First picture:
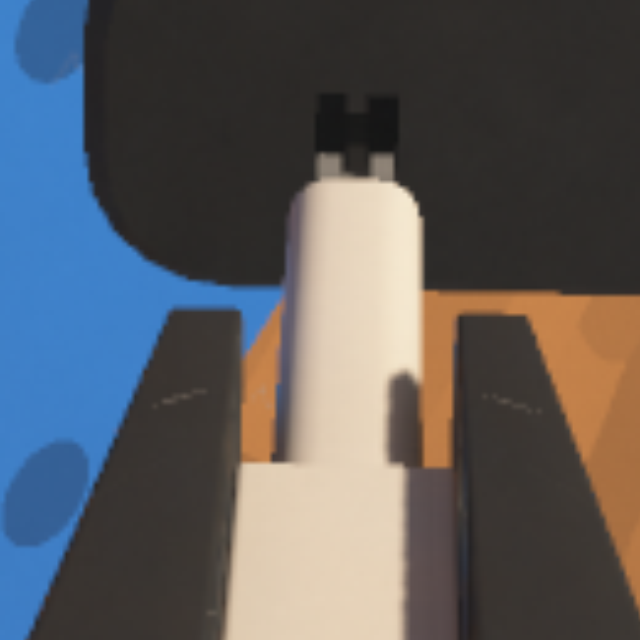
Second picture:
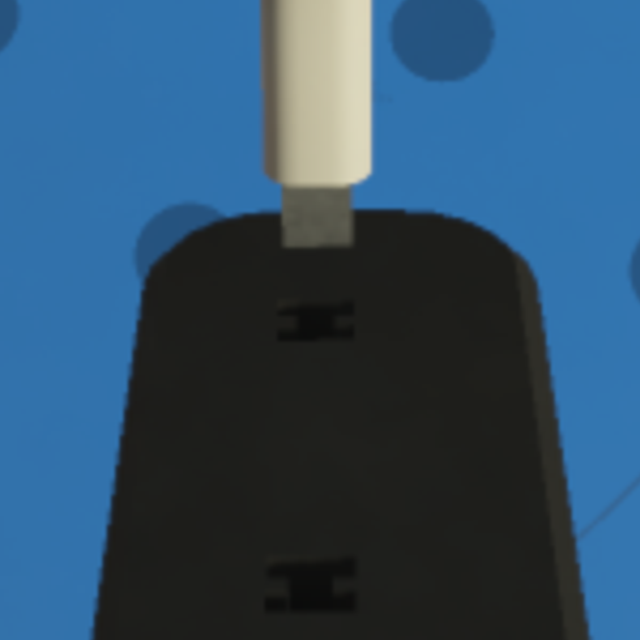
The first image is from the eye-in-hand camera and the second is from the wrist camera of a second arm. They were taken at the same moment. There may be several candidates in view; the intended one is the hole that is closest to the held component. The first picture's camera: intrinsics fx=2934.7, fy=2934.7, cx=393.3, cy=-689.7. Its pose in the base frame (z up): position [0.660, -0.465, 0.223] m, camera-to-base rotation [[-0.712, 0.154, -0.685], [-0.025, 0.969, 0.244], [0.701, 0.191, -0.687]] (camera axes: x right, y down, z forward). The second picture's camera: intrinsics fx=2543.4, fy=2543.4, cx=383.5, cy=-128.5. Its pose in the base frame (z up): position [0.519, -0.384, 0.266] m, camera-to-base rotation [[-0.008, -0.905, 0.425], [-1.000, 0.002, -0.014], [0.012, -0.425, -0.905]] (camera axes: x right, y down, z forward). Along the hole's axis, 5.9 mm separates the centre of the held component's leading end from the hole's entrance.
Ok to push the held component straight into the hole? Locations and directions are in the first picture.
Yes. It's lined up and straight, so slide it straight in.

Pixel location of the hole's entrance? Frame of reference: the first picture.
(356, 131)

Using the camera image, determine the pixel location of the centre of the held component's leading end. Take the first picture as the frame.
(355, 186)

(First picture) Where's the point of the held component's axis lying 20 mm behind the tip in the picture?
(348, 418)

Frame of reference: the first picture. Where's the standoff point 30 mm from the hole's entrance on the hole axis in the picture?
(348, 478)

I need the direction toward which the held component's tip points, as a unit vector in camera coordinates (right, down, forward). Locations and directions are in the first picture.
[0.00, -0.24, 0.97]

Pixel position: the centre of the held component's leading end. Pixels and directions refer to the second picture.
(317, 230)

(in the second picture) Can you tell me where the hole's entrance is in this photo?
(315, 320)

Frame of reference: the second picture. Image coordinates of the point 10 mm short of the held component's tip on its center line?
(316, 72)

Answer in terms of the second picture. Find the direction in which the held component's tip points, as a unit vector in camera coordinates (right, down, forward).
[0.00, 0.94, 0.34]

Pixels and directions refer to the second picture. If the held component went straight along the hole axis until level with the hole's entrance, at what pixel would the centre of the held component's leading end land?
(318, 320)

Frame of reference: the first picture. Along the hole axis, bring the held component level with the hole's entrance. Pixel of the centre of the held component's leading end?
(356, 128)
